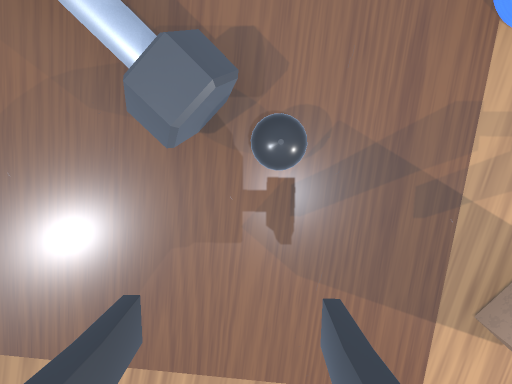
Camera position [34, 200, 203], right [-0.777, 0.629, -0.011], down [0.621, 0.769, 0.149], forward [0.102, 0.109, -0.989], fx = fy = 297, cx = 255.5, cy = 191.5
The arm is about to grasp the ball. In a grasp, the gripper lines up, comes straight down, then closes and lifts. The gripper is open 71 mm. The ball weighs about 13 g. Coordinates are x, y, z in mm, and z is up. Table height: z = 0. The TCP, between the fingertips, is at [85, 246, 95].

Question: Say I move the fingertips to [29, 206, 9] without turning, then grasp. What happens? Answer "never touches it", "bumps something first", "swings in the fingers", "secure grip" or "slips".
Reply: secure grip

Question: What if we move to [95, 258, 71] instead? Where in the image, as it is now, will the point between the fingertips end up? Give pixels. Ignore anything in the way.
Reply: [235, 322]

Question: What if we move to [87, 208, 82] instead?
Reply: [174, 242]

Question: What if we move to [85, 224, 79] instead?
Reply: [202, 265]

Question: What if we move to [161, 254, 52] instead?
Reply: [144, 364]
